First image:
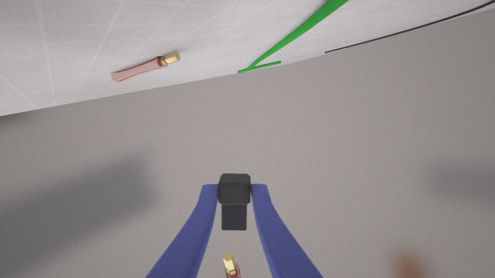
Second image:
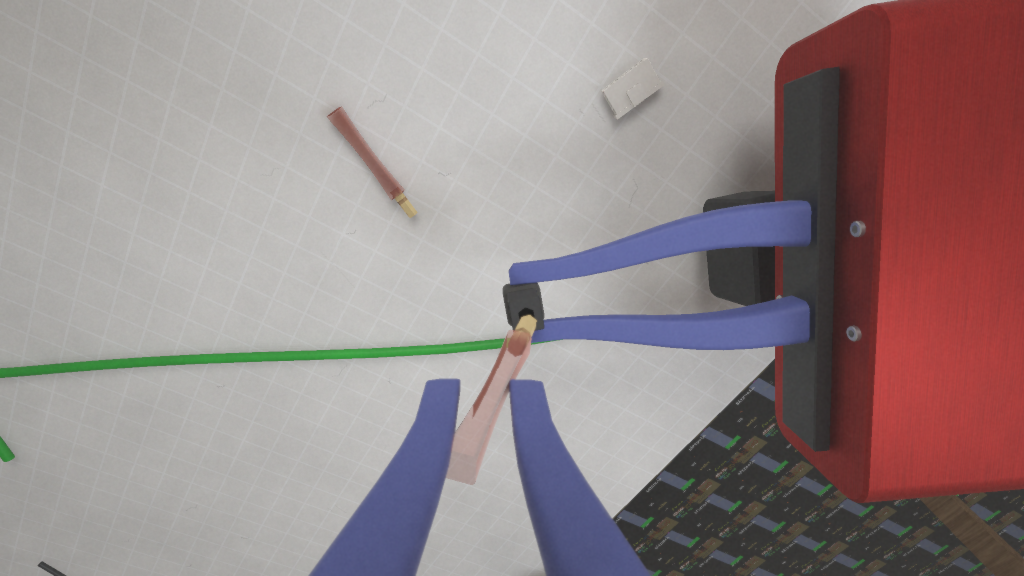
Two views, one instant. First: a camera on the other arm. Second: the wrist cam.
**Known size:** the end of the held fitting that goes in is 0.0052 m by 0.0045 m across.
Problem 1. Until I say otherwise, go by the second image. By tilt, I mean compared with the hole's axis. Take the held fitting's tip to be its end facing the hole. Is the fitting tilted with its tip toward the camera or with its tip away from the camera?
It's tilted 8° with its tip toward the camera.
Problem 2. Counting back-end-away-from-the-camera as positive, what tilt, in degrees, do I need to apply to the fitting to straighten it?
-8 degrees
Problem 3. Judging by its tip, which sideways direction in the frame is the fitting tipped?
Right
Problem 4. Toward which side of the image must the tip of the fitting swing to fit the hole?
Left
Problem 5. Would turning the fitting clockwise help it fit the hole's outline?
No.
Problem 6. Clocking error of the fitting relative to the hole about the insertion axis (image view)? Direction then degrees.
CW 16 deg
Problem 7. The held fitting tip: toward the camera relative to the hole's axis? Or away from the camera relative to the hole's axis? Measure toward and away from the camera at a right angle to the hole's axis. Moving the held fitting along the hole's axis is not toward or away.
Toward
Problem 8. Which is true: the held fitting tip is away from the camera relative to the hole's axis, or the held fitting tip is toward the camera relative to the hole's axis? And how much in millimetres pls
3.1 mm toward
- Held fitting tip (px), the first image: [228, 256]
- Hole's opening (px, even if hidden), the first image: [234, 224]
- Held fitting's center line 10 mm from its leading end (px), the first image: [231, 267]
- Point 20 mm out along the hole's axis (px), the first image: [234, 260]
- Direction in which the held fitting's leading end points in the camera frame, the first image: [-0.14, -0.85, -0.50]
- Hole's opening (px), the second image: [526, 315]
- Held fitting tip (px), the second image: [528, 322]
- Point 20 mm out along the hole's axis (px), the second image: [531, 333]
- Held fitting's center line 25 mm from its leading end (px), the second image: [506, 368]
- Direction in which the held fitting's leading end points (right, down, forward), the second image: [0.26, -0.40, 0.88]
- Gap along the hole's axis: 18.1 mm
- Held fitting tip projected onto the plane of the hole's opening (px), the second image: [524, 306]
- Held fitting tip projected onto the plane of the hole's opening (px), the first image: [228, 224]
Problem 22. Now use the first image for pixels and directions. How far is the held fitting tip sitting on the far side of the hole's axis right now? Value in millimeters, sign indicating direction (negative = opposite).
0.2
